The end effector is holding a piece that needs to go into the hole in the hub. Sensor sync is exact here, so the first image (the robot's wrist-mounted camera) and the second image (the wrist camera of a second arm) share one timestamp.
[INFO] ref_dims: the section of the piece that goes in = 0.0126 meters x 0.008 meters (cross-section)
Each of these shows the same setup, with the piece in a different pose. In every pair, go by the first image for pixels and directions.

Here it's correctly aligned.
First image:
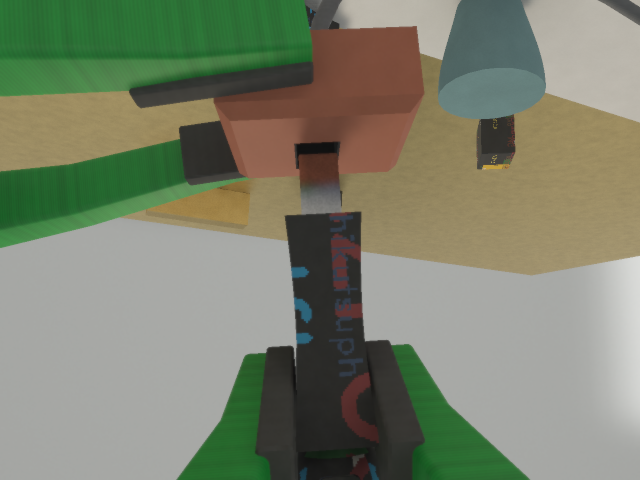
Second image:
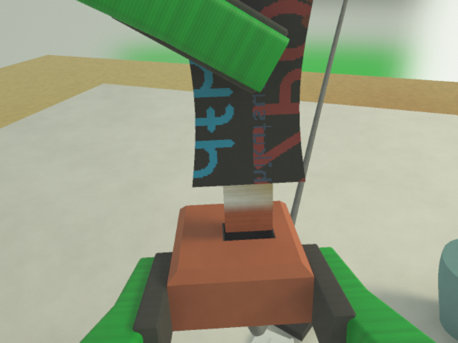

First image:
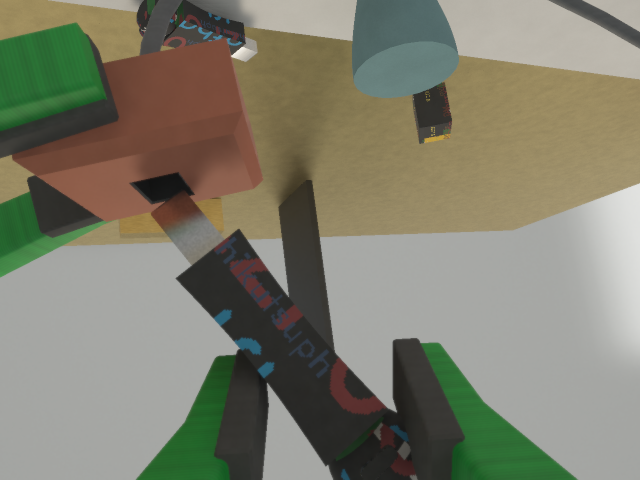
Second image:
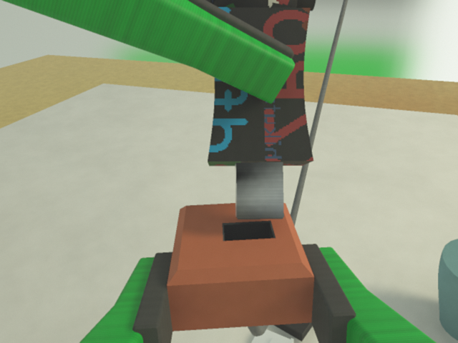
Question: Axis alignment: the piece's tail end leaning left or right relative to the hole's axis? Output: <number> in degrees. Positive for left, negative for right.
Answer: -26
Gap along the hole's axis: 3.3 mm
